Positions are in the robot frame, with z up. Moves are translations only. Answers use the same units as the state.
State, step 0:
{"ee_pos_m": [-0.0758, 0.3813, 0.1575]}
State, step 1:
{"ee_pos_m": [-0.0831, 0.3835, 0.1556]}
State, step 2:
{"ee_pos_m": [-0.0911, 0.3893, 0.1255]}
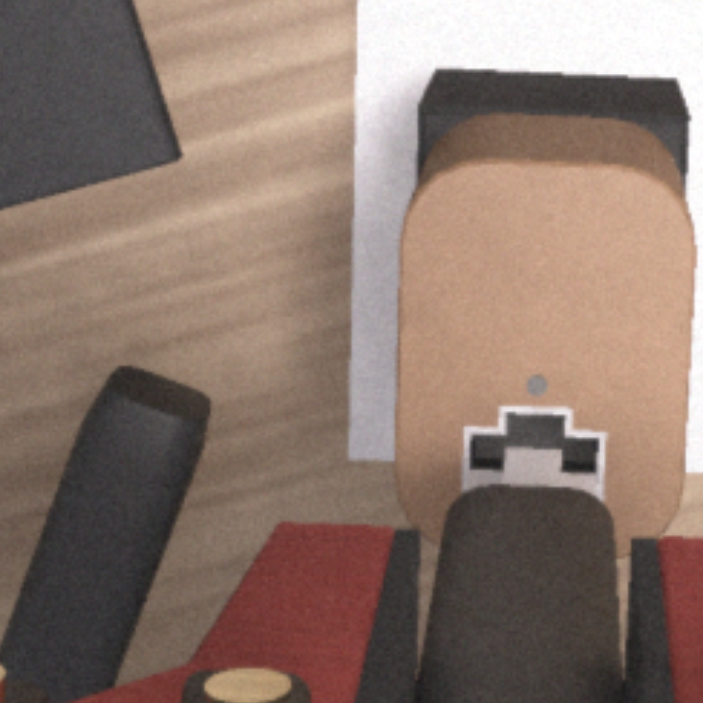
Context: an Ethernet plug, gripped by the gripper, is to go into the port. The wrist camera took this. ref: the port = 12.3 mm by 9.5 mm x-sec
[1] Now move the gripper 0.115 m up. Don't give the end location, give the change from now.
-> [0.0000, 0.0000, 0.1150]
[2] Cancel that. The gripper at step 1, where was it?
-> [-0.0831, 0.3835, 0.1556]
